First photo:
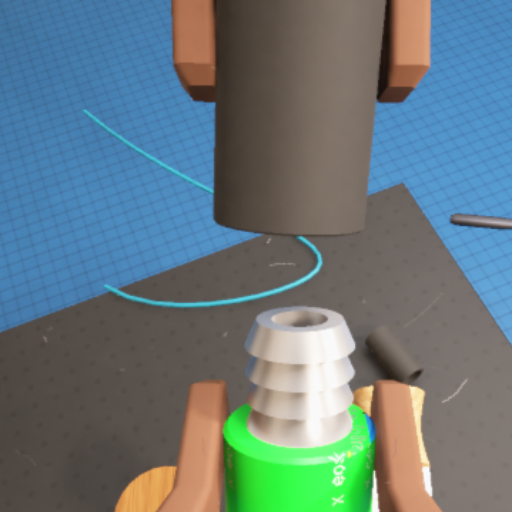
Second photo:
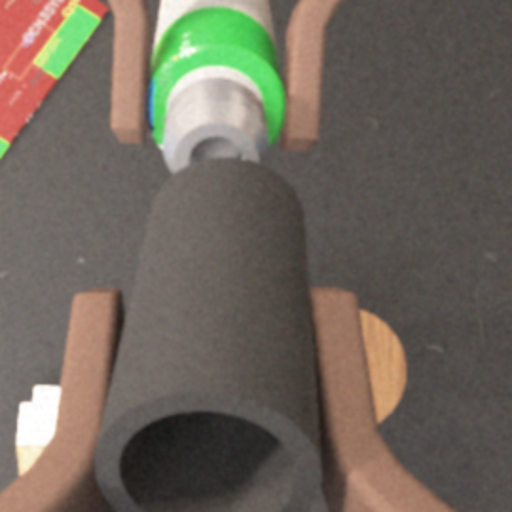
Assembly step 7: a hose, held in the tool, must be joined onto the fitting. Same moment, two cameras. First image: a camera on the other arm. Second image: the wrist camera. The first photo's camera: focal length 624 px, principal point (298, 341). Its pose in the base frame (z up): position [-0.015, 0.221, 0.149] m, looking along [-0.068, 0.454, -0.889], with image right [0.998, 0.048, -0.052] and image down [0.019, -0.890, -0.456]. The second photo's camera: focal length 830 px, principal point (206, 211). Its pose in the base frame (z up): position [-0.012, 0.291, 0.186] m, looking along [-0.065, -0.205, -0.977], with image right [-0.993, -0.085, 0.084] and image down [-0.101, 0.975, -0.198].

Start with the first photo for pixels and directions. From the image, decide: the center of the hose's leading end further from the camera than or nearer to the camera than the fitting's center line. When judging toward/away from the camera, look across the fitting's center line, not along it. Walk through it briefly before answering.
The first photo: leading end at (288, 224), fitting at (299, 318)
The second photo: leading end at (227, 224), fitting at (216, 160)
Let g be the gap along the axis, d the offset away from the first photo's camera, and s the offset to the right in the first photo
s ≈ -1.5 mm
In the first photo it looks 12.2 mm out along the axis: 0.96 g + 0.29 d = 12.2
In the second photo it looks 7.9 mm out along the axis: 0.48 g + 0.87 d - 0.05 s = 7.9
Solving: g = 12.0 mm, d = 2.4 mm
=> Further
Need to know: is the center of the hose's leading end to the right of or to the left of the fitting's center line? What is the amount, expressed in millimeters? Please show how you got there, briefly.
Leading end at (288, 224), fitting at (299, 318)
Gap along the axis ≈ 12.0 mm
Pushed straight on, it lands at (288, 313)
Its miss has a component of 11.1 px to the left
Scale that way ≈ 7.49 px/mm
Offset = 11.1 / 7.49 = 1.5 mm
=> Left, 1.5 mm
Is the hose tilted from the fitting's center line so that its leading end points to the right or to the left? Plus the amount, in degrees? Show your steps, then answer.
Leading end at (288, 224)
20 mm back along its center line: (298, 55)
If it were straight, that would be at (288, 55)
The difference has a component of 9.9 px to the right
At about 8.42 px/mm, that's 9.9 / 8.42 = 1.2 mm
Its back end leans asin(1.2 / 20) = 3° that way, so its leading end points to the left
=> Left, 3°
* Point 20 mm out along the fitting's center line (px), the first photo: (300, 161)
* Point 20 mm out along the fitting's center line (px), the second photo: (216, 244)
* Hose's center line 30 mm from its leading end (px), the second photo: (213, 398)
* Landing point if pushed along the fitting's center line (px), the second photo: (225, 176)
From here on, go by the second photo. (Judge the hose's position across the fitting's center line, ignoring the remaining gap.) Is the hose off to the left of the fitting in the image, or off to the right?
It's off to the right.
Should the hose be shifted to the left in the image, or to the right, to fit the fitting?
It should be shifted to the left.
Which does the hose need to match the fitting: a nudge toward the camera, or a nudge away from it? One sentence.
It needs a nudge toward the camera.
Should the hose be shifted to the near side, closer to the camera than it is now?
Yes
